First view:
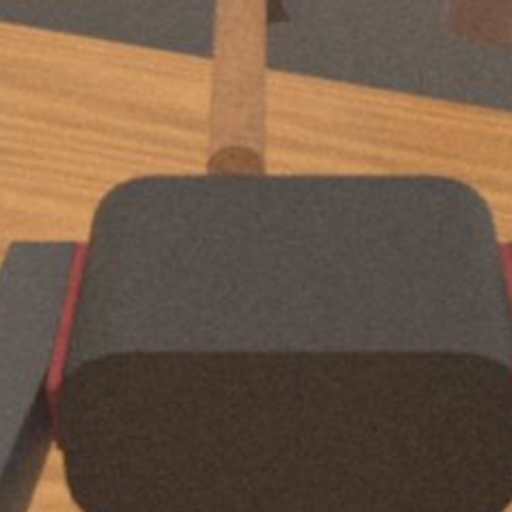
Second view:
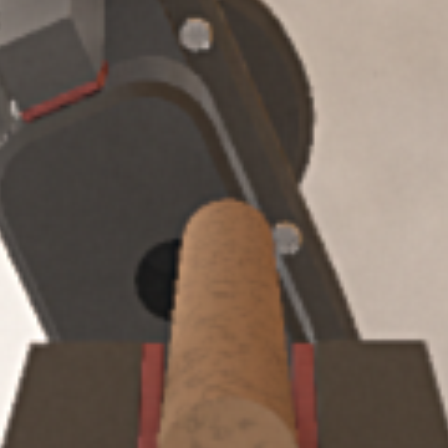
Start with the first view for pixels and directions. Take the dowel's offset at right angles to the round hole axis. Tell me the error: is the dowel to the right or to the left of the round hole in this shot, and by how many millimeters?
To the left, 6.7 millimeters

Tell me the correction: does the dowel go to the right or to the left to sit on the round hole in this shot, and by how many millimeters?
To the right, 6.7 millimeters

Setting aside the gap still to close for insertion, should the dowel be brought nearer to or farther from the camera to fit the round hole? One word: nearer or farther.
nearer

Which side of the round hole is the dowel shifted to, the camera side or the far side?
The far side, 8.7 mm.

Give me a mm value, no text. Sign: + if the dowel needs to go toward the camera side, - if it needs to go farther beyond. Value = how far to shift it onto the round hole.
8.7
